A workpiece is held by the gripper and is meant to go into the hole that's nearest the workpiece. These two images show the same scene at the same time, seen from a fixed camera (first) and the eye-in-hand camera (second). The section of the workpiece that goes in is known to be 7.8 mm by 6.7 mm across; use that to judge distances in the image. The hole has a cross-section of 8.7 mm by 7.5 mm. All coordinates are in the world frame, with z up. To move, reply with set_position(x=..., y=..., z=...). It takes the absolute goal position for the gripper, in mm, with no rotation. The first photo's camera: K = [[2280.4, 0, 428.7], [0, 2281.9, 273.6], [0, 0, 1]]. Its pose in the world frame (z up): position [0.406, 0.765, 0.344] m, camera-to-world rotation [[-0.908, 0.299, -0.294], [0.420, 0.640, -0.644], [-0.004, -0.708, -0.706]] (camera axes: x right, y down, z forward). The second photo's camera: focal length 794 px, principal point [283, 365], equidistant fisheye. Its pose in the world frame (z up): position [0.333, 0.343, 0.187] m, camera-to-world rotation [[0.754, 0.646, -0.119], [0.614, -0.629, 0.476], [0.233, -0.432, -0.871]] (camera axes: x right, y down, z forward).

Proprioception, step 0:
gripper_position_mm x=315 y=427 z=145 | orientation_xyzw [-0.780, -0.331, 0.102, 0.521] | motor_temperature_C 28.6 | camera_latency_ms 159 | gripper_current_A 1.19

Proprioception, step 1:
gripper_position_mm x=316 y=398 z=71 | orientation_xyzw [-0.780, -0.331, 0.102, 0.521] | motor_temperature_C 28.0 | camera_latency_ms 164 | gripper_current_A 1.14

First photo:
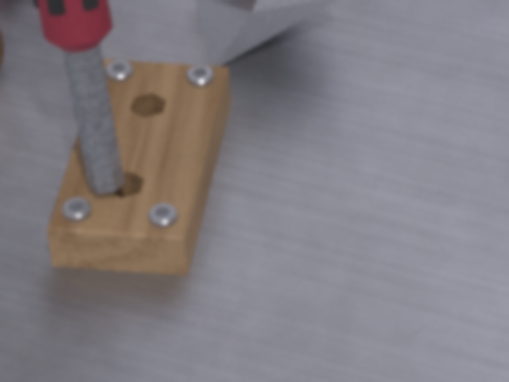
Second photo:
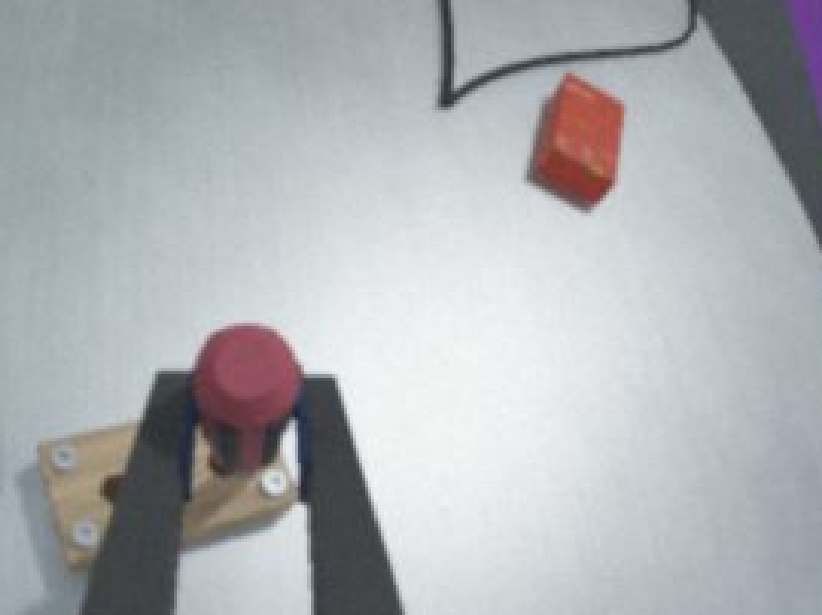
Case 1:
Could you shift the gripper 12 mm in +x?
set_position(x=328, y=398, z=71)

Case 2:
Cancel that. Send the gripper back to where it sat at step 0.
set_position(x=315, y=427, z=145)
